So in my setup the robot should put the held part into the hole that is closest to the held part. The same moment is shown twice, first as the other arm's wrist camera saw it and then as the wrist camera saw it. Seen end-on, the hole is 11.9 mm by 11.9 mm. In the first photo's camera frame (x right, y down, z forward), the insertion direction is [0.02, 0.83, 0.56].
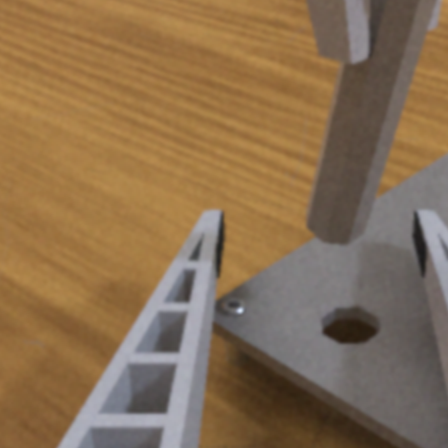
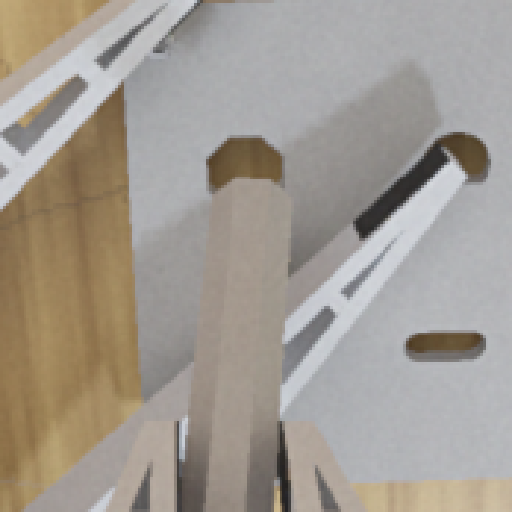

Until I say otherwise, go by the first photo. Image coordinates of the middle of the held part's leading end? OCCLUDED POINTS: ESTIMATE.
[334, 223]
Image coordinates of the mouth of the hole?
[350, 324]
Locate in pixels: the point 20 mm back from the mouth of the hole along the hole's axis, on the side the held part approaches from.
[351, 244]
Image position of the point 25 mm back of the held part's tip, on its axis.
[359, 131]
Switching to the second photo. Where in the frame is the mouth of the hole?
[245, 173]
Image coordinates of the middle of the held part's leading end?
[252, 206]
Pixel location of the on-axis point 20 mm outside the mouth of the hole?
[250, 228]
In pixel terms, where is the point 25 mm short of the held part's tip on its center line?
[241, 333]
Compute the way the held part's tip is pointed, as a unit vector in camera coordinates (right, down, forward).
[0.09, -0.78, 0.62]
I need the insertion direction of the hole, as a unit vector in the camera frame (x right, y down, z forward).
[0.00, -0.55, 0.83]
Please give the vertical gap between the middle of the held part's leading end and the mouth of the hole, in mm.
22.7
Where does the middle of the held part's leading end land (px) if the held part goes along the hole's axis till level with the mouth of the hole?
[246, 145]
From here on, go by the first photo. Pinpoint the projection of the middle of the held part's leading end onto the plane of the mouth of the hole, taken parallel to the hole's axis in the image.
[333, 314]
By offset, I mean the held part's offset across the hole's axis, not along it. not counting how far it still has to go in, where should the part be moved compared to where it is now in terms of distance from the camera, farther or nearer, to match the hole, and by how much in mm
nearer, 3.1 mm
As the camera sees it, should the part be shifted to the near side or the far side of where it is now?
the near side
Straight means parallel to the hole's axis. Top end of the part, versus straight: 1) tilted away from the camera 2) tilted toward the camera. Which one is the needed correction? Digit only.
1
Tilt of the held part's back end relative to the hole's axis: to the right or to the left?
right
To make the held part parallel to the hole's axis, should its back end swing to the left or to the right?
left
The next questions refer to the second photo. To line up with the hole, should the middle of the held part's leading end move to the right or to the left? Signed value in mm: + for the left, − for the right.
0.6
